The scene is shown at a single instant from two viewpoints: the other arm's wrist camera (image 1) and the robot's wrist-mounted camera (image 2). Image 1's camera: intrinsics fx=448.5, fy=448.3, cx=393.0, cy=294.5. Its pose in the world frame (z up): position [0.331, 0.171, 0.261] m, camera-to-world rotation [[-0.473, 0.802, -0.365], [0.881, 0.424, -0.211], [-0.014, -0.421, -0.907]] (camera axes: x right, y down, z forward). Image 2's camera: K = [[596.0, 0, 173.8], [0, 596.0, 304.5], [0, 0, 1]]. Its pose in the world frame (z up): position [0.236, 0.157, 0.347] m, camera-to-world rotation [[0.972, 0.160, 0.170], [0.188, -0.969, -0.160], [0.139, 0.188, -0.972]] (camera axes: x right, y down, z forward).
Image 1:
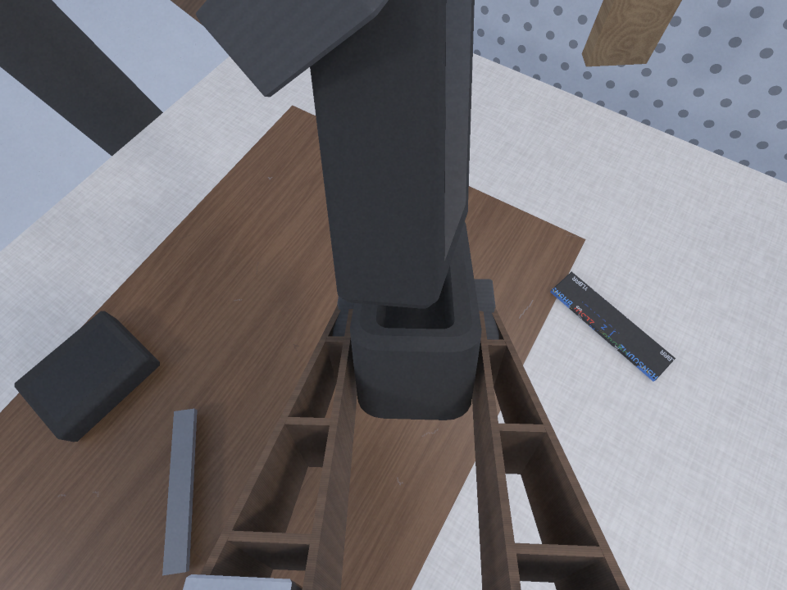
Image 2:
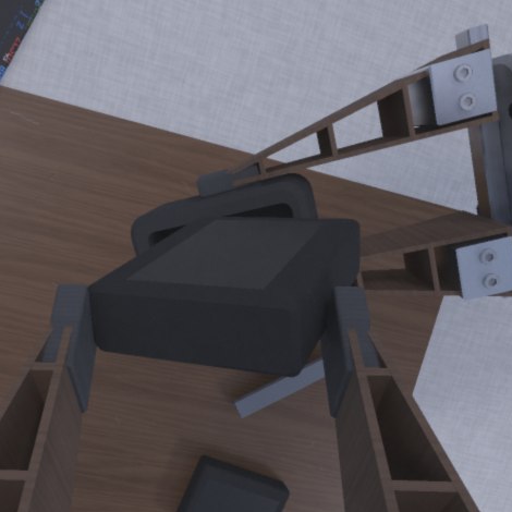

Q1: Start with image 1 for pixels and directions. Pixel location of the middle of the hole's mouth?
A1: [416, 263]

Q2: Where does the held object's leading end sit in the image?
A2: [415, 250]

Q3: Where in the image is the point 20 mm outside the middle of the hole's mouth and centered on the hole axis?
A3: [417, 191]

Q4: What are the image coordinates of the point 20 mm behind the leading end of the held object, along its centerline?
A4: [412, 145]

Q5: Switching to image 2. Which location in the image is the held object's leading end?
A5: [275, 244]

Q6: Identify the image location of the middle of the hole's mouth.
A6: [221, 244]

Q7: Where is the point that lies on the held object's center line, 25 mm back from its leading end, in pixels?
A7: [244, 273]

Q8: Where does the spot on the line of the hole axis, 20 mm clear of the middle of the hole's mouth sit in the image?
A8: [206, 259]

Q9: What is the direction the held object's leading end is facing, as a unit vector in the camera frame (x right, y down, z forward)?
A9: [0.45, -0.37, 0.81]

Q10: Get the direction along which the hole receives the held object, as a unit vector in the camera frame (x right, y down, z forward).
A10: [0.28, -0.31, 0.91]

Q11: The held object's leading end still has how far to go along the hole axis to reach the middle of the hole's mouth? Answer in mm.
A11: 17.0 mm

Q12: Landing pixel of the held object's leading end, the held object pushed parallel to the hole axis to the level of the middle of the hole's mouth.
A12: [282, 232]

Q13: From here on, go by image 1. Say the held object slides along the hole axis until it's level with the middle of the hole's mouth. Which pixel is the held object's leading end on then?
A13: [414, 314]

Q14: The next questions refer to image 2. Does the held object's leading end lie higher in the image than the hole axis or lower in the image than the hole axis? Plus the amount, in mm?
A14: 5.1 mm higher

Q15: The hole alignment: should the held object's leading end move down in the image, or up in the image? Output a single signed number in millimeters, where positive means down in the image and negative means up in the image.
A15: 5.1

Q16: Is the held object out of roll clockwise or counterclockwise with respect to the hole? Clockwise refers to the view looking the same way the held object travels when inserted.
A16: Clockwise

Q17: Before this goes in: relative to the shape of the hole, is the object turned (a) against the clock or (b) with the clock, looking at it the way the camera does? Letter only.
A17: b

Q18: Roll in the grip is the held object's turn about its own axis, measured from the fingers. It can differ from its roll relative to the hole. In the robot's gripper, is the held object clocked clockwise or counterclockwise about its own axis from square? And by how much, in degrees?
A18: 6° counterclockwise

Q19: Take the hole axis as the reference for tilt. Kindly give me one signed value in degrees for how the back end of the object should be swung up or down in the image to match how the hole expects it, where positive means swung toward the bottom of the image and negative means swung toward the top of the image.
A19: -5°

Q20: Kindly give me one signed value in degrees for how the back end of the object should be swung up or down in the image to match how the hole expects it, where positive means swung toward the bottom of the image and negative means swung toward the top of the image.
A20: -5°

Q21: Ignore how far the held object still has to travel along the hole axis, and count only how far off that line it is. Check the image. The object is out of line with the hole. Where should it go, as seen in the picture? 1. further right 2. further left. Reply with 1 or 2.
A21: 2

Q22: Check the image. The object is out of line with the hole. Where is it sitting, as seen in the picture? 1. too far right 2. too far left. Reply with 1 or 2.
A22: 1

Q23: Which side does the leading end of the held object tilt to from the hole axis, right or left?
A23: Right

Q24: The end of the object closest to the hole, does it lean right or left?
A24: It leans right.

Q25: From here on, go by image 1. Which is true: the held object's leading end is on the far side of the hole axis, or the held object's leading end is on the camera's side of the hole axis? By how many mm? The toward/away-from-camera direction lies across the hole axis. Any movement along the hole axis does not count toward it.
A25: 19.7 mm to the camera's side

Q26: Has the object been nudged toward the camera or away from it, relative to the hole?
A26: Toward it
